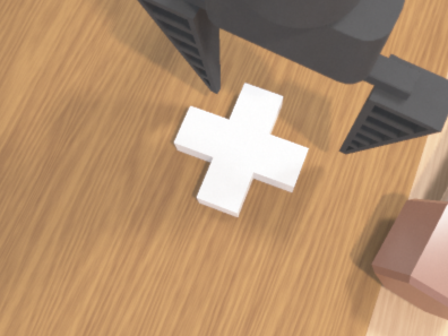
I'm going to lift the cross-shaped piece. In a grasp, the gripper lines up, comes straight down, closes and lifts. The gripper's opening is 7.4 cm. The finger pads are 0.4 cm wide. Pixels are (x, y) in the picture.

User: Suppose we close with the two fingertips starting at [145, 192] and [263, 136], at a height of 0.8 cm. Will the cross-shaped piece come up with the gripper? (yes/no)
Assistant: no
